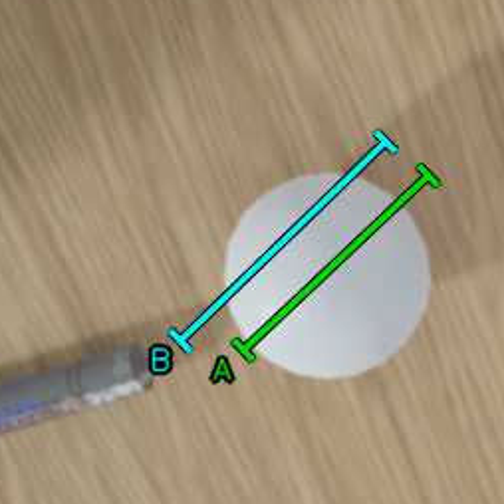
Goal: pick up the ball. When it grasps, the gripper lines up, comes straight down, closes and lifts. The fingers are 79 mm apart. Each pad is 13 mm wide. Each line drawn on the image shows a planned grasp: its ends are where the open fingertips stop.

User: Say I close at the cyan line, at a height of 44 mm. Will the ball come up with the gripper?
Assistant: No.
